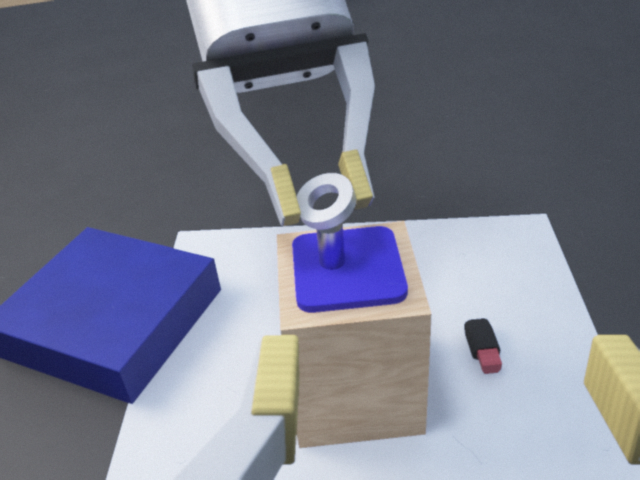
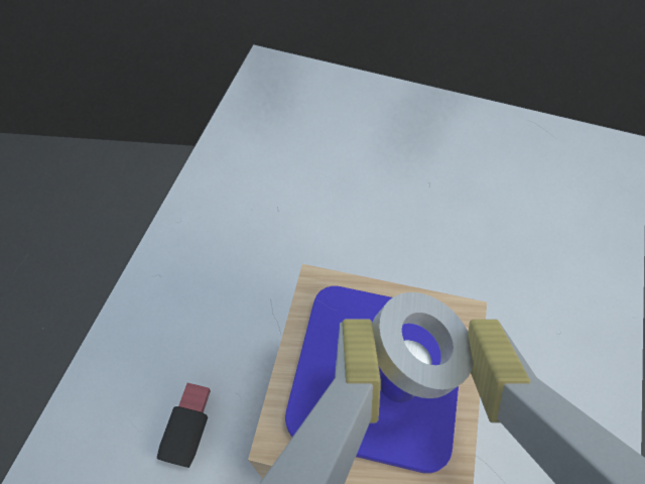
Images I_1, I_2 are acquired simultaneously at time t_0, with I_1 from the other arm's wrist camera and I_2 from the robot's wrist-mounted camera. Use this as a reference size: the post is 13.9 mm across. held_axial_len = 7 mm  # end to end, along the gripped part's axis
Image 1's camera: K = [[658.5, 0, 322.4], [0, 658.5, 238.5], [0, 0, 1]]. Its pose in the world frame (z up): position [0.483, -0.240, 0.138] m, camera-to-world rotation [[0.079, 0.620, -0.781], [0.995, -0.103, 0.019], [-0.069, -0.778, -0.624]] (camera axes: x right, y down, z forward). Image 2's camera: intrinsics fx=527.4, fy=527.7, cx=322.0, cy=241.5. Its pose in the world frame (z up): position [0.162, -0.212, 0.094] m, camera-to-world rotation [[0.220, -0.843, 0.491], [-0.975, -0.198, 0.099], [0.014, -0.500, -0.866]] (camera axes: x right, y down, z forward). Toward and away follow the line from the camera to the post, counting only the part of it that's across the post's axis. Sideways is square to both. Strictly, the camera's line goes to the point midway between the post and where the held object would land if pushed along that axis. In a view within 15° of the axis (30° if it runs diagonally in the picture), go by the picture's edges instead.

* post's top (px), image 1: [329, 225]
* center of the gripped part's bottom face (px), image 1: [327, 205]
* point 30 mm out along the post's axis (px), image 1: [325, 176]
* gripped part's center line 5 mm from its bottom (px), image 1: [324, 199]
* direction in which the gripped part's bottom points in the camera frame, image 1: [0.35, 0.56, 0.75]
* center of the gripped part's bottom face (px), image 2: [416, 348]
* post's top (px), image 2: [409, 361]
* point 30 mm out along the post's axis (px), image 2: [427, 326]
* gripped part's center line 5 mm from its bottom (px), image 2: [424, 340]
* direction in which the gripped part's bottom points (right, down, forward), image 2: [-0.35, 0.58, 0.73]
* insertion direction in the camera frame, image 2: [-0.01, 0.50, 0.87]
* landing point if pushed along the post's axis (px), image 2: [409, 361]
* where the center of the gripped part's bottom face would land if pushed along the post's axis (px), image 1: [329, 225]

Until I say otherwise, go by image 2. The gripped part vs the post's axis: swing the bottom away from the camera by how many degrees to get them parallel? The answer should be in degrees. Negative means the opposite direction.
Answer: +18

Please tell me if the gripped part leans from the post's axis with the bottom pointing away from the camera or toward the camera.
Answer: toward

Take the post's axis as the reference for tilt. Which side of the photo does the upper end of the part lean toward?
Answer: The right.
